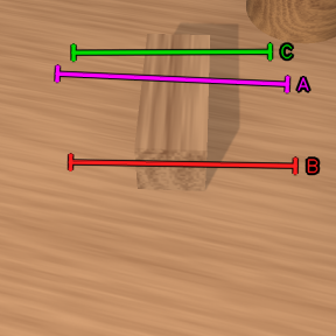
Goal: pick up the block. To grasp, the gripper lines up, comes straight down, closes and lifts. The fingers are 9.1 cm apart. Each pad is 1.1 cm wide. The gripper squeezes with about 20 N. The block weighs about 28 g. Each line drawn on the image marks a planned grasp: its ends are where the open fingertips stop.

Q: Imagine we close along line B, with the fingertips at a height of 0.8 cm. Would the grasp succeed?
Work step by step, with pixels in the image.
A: Open fingertips: [70, 162] and [295, 165]
Way in: clear.
The fingers overlap it by 1.7 cm from their tips.
Width at the pads: 2.7 cm
Once gripped, the pads press on it head-on.
Weight: about 28 g
Center of mass: [174, 109], 2.6 cm horizontally from the middle of where it's gripped
The pads can hold that.
Answer: Yes
